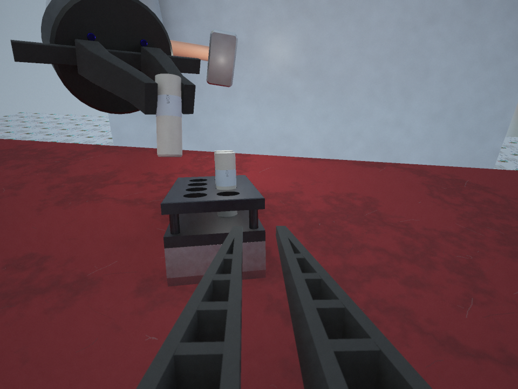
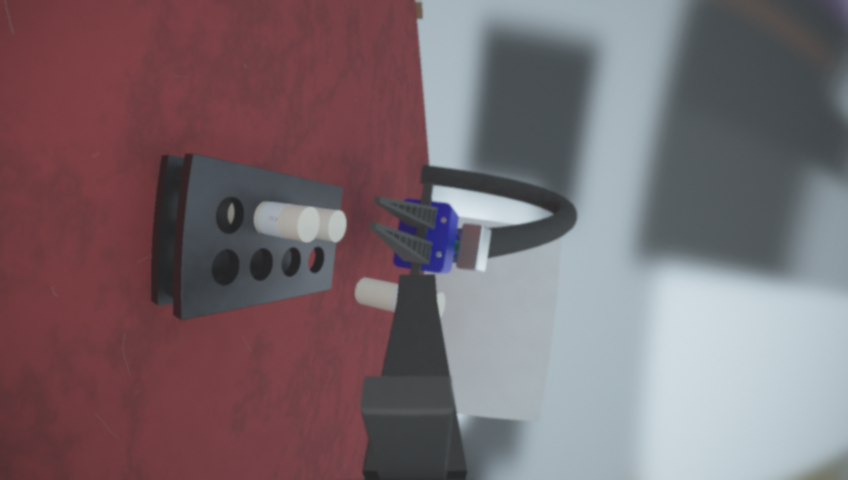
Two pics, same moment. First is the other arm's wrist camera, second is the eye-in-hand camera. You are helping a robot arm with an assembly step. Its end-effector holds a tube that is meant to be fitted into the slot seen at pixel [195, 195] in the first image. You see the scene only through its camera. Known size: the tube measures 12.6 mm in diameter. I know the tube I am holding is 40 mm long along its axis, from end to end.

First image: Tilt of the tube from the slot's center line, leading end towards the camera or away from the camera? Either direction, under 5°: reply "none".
Towards
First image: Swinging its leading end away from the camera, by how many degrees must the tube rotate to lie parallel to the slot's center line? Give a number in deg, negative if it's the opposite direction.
+6
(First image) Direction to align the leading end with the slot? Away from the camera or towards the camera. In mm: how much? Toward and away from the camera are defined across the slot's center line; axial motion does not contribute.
7.0 mm away
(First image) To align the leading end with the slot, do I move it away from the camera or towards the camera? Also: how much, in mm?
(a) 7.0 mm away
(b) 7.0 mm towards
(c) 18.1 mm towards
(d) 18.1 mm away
a
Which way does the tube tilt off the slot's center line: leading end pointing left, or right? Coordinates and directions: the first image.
Left
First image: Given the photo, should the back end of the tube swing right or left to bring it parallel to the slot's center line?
Left
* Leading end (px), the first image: [170, 156]
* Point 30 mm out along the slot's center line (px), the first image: [191, 141]
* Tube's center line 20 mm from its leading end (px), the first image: [169, 117]
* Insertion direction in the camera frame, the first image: [0.02, 0.98, 0.20]
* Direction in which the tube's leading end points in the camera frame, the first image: [0.00, 1.00, 0.08]
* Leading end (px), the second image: [362, 290]
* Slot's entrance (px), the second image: [316, 260]
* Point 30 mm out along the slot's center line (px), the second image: [370, 271]
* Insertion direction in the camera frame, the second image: [-0.93, -0.14, 0.33]
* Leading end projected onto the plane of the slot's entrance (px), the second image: [323, 281]
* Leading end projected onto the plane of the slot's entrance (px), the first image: [173, 199]
